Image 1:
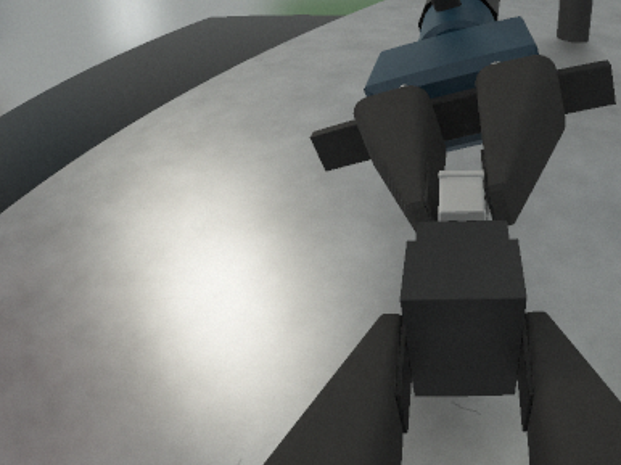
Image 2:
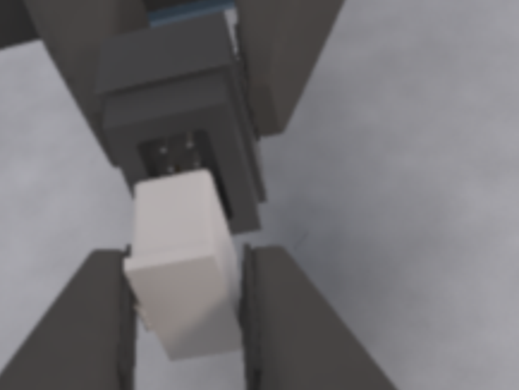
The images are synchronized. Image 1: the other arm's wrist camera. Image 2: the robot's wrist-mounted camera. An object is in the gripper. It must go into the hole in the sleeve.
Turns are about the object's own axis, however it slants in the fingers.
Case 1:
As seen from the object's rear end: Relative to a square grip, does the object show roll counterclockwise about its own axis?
yes
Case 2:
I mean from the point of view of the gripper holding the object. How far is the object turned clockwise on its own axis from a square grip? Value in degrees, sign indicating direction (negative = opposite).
-14
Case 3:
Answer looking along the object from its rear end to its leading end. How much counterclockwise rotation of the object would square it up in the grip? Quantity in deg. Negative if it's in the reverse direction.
-14
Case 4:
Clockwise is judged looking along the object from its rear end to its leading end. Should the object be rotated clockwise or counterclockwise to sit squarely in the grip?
clockwise
